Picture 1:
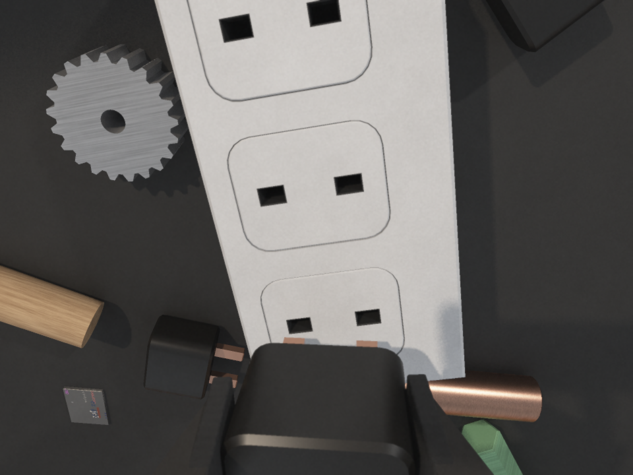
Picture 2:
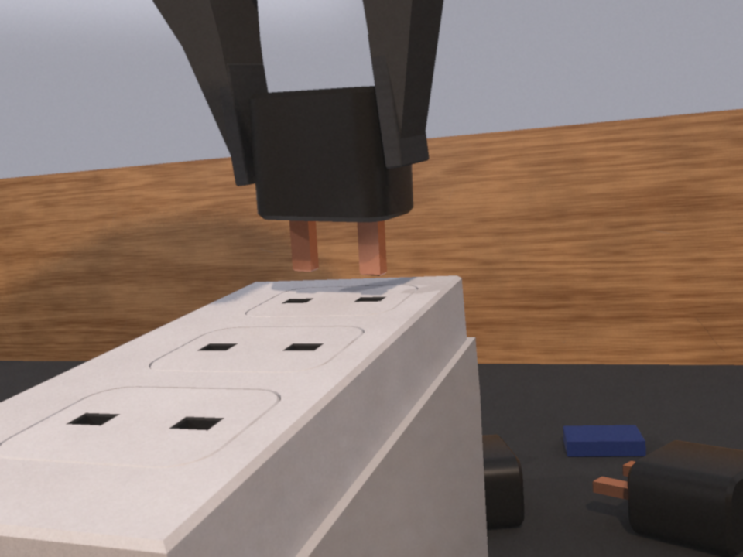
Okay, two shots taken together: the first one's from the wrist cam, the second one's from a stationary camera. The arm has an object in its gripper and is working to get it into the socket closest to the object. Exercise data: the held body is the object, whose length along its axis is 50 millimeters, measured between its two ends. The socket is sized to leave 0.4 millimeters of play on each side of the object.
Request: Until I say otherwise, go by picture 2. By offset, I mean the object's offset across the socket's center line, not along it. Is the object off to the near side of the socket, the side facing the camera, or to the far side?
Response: far

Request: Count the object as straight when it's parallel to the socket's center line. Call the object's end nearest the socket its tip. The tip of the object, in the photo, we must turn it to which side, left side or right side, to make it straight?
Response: right

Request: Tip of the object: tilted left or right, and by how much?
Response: Left by 3°

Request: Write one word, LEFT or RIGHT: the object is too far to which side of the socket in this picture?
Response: RIGHT

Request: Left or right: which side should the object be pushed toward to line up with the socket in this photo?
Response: left
